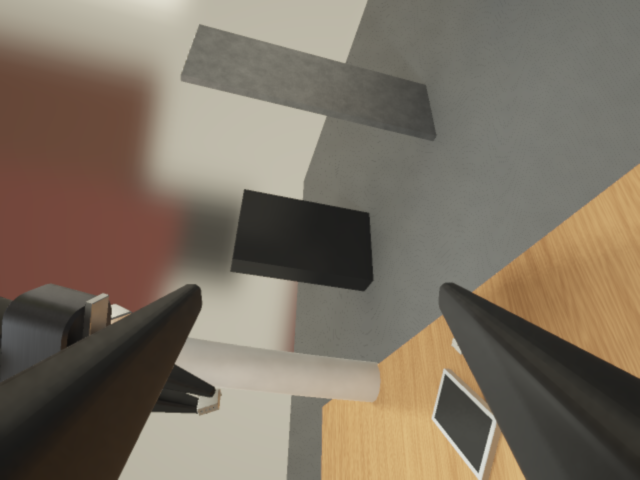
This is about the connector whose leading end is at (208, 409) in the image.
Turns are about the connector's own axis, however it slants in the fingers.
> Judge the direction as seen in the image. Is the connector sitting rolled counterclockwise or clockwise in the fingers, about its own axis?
counterclockwise
